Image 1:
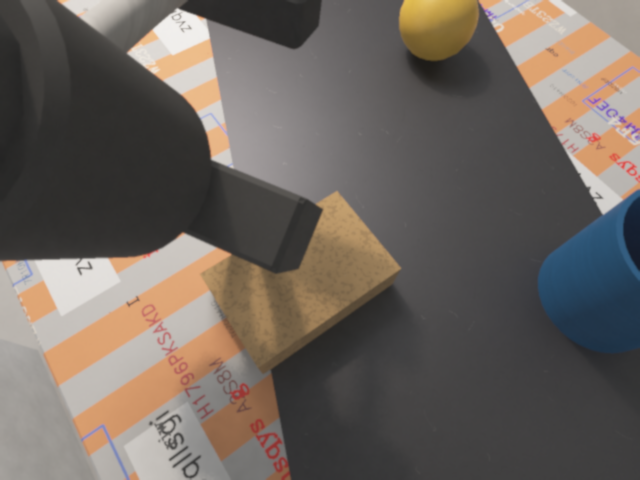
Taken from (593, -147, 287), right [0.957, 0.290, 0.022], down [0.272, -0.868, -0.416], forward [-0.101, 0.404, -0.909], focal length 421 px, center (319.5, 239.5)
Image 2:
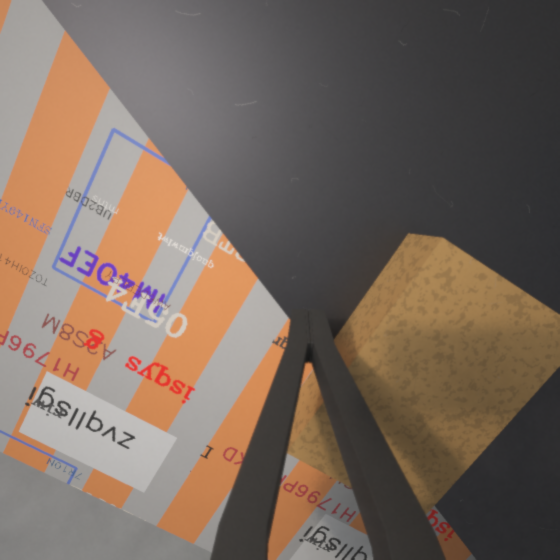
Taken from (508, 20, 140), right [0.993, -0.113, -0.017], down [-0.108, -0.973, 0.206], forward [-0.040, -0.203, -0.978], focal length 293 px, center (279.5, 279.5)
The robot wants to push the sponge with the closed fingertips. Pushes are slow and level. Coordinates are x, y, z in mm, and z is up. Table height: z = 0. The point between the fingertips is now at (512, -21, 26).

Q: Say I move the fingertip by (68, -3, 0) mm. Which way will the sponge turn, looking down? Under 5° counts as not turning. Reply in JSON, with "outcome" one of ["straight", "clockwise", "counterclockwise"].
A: {"outcome": "clockwise"}

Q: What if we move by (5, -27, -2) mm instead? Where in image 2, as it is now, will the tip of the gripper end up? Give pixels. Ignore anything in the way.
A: (323, 375)

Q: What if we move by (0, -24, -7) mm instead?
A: (310, 364)

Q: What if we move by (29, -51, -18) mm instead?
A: (371, 398)
